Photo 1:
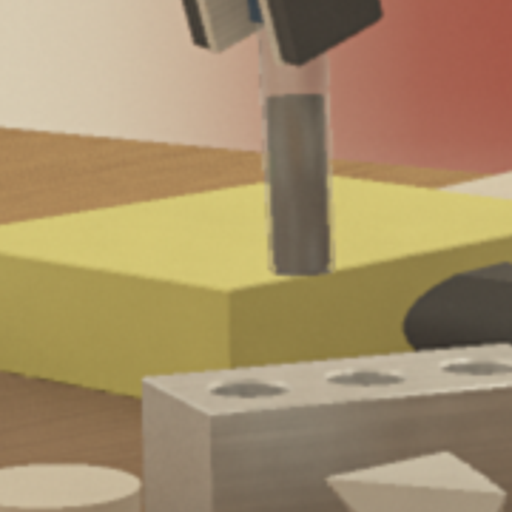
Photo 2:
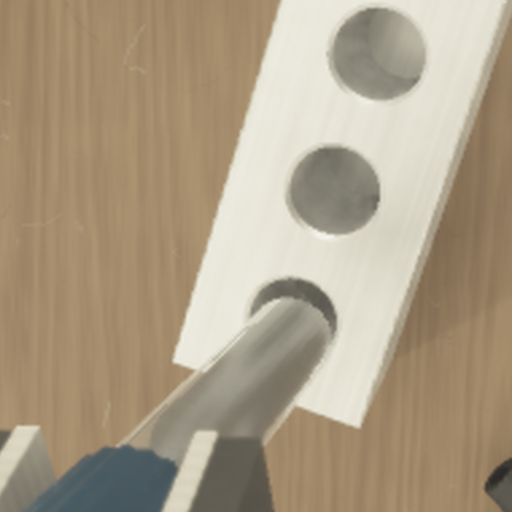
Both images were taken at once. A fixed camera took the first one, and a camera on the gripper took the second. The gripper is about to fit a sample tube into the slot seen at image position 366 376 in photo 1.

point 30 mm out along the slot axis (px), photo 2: [275, 250]
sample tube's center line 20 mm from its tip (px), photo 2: [237, 399]
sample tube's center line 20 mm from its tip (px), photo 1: [297, 162]
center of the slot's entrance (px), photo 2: [333, 192]
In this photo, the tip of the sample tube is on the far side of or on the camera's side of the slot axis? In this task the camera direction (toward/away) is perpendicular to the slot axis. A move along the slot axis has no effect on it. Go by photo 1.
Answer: camera's side
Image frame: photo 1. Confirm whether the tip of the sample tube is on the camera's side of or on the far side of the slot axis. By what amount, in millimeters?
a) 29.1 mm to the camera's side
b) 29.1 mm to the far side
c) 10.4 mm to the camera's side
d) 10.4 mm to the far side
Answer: c
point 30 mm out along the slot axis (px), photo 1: [366, 218]
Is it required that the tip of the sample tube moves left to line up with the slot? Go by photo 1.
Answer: no
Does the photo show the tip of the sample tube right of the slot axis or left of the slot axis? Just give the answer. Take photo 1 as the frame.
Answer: left
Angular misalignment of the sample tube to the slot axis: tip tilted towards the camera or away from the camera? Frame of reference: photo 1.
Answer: towards
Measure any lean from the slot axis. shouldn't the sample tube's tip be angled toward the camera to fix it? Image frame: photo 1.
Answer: no
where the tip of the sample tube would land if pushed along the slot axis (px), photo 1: [303, 388]
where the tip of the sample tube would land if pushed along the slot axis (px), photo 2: [333, 284]
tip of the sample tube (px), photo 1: [302, 272]
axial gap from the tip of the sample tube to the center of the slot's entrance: 21.8 mm
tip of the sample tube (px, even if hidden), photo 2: [293, 336]
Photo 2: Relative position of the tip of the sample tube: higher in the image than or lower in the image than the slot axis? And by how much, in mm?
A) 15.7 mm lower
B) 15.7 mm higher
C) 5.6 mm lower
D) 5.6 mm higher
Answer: A
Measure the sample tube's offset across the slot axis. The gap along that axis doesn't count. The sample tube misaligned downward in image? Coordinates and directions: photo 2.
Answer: Yes
